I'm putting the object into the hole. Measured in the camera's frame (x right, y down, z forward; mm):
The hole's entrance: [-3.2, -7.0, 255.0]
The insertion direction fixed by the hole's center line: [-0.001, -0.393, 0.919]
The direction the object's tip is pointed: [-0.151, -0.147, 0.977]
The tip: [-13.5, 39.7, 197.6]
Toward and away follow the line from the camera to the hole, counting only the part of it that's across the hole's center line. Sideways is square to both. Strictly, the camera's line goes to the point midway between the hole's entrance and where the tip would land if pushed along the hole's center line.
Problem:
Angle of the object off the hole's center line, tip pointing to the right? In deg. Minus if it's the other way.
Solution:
-8
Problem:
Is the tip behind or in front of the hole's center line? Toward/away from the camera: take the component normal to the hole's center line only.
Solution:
behind
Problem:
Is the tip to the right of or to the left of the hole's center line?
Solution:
left
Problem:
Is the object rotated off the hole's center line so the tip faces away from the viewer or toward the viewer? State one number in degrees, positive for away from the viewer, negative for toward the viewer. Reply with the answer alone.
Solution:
15
